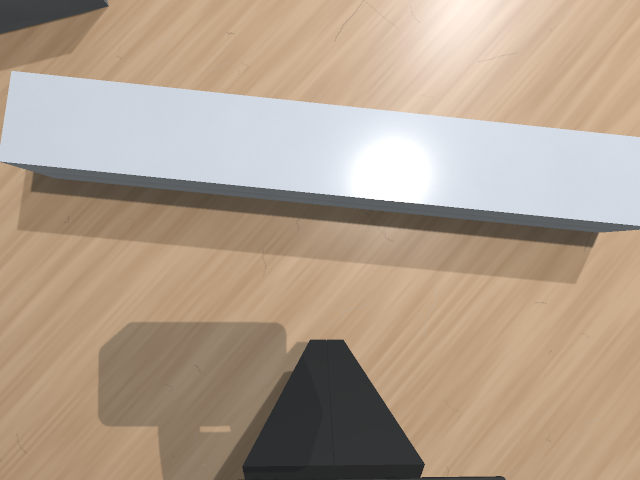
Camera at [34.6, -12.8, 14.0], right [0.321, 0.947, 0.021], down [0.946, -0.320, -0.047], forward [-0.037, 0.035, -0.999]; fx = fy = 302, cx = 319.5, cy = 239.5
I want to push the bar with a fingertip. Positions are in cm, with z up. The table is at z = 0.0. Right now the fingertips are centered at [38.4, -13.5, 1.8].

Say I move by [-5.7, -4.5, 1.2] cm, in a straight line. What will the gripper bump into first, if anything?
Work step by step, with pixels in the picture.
Path of the gripper's tip: [326, 348] to [159, 249]
Height above the table: 1.8 cm to 2.9 cm
Nothing is in the way.
Answer: Nothing
